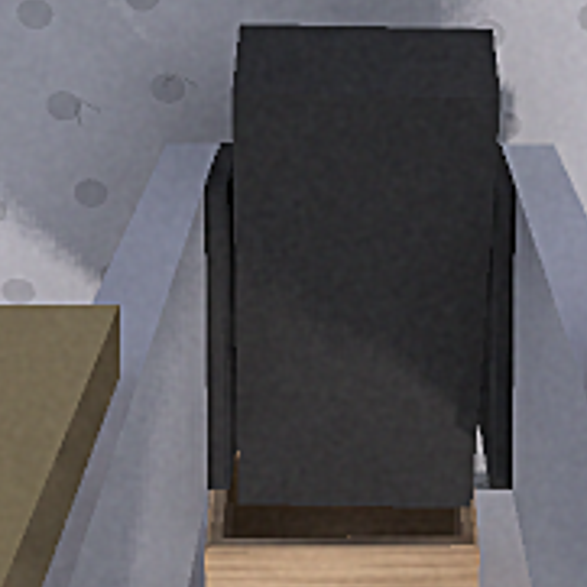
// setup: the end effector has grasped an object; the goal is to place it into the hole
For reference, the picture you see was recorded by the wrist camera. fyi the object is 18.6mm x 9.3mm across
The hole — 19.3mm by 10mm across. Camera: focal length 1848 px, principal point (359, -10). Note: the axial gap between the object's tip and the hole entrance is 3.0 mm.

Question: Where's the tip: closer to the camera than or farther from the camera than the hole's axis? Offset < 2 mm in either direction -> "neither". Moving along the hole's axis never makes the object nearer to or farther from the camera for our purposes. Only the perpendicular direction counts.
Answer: neither

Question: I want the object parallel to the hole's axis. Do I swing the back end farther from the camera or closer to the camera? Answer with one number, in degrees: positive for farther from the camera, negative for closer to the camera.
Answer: 2

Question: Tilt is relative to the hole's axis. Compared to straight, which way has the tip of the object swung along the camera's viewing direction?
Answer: Away from the camera

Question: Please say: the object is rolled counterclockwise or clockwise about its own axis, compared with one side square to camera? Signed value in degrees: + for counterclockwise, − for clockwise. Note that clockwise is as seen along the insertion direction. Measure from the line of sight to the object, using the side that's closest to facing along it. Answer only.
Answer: 1

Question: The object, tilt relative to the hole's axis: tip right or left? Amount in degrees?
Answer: 1° left
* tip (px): (355, 464)
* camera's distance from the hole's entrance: 15.8 cm
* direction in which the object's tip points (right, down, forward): [-0.02, 0.87, 0.50]
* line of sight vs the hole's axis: 47°
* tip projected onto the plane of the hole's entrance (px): (355, 492)
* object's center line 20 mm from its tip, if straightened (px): (355, 265)
